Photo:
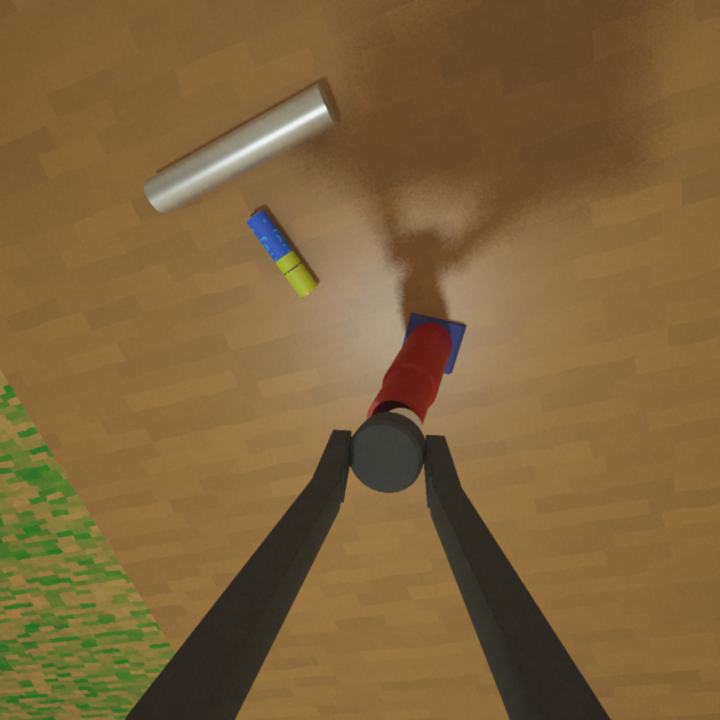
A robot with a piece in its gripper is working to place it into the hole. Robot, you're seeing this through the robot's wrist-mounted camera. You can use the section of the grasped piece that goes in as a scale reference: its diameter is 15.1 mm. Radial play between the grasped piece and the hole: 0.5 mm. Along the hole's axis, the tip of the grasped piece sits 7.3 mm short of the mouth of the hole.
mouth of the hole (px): (393, 421)
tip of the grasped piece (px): (401, 427)
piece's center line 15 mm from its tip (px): (392, 444)
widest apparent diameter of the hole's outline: 47 px
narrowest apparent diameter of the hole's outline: 40 px
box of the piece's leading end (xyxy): [381, 408, 422, 447]
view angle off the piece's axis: 22 deg
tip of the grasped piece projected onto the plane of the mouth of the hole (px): (406, 417)
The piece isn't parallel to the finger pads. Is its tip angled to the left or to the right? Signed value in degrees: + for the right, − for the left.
+12
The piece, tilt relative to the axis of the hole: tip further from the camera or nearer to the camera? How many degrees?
9 deg further
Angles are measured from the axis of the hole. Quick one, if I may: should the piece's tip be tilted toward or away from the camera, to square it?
Toward
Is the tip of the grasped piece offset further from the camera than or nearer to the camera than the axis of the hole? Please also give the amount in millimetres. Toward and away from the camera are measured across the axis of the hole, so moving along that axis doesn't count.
3.3 mm nearer
